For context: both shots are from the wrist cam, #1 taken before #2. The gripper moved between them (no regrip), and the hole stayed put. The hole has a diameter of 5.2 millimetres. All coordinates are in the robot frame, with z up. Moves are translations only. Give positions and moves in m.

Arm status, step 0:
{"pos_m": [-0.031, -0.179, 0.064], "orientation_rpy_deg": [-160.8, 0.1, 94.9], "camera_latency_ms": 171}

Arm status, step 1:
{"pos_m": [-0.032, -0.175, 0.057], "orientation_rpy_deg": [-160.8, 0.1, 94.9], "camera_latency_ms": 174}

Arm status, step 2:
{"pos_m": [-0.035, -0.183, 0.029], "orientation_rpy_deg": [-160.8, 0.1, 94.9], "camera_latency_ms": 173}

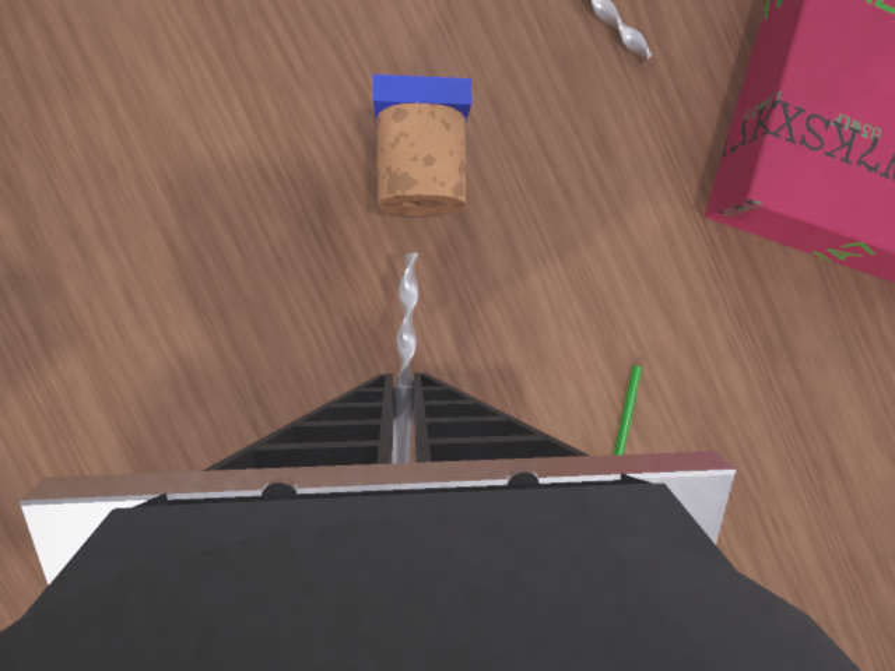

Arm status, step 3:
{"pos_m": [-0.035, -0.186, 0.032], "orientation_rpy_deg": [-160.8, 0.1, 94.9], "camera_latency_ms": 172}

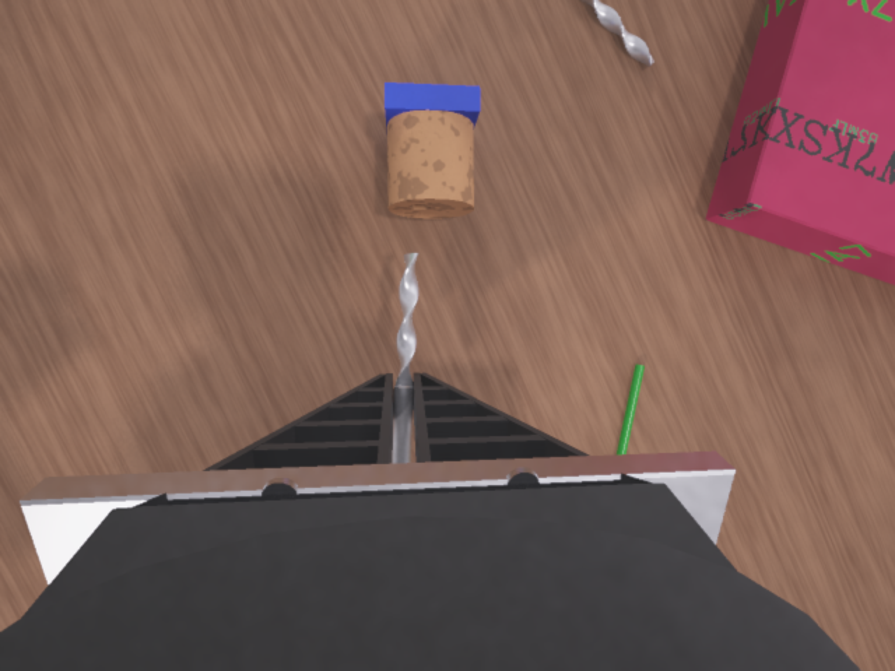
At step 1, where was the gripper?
[-0.032, -0.175, 0.057]
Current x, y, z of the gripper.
[-0.035, -0.186, 0.032]
